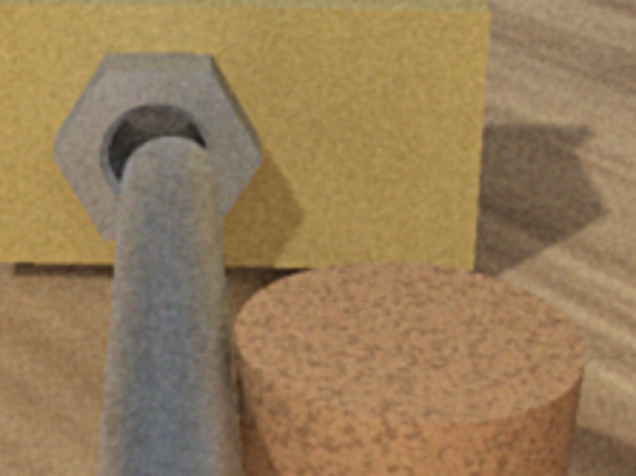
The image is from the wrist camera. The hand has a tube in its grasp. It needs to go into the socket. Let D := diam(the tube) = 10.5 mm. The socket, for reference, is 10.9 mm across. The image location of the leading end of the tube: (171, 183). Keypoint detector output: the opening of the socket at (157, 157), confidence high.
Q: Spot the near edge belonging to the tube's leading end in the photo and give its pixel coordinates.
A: (172, 136)
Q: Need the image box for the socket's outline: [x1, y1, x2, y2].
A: [108, 111, 206, 203]
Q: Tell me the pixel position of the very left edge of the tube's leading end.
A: (121, 181)
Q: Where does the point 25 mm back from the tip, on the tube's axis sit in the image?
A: (169, 278)
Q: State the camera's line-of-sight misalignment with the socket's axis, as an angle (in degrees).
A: 22
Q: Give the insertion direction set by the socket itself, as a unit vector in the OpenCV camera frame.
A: [0.02, -0.28, 0.96]
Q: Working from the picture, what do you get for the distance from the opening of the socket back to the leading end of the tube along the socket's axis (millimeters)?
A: 8.5
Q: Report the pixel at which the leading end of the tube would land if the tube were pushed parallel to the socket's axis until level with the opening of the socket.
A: (171, 153)
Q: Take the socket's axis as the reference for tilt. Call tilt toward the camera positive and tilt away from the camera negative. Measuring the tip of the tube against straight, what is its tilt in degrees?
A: -2°
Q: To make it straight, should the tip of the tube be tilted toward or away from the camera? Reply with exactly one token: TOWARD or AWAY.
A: TOWARD
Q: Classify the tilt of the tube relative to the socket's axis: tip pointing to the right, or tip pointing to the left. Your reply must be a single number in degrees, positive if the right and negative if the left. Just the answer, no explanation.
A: 0
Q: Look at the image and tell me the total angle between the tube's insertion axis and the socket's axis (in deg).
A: 2
